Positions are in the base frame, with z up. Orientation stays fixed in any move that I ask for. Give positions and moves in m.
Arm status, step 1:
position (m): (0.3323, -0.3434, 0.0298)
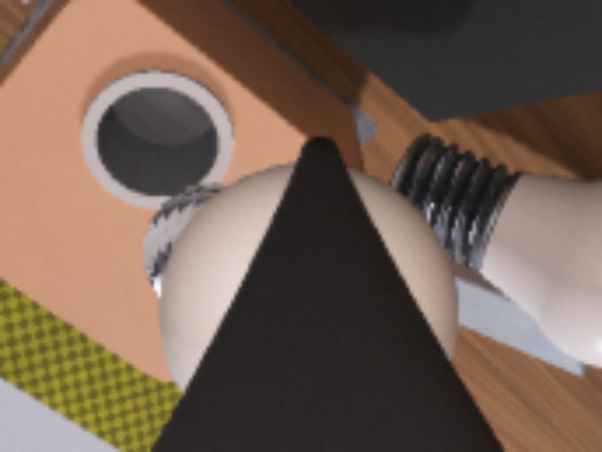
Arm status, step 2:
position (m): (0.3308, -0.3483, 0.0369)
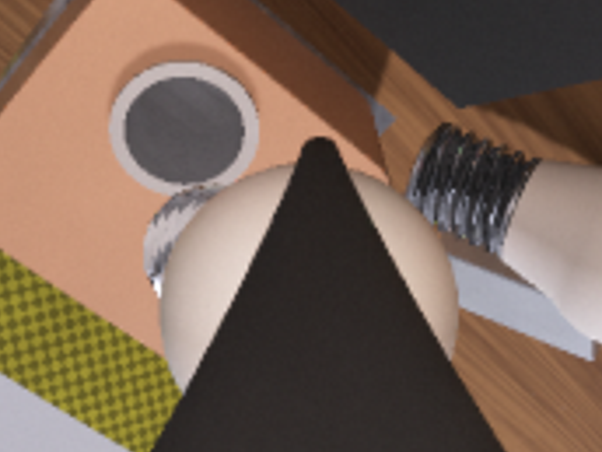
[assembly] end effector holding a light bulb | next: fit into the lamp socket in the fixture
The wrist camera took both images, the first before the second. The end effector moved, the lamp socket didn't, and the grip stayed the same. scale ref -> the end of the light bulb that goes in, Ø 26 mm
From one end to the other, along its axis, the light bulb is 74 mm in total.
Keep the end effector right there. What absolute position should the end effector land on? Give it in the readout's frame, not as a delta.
(0.3308, -0.3483, 0.0369)
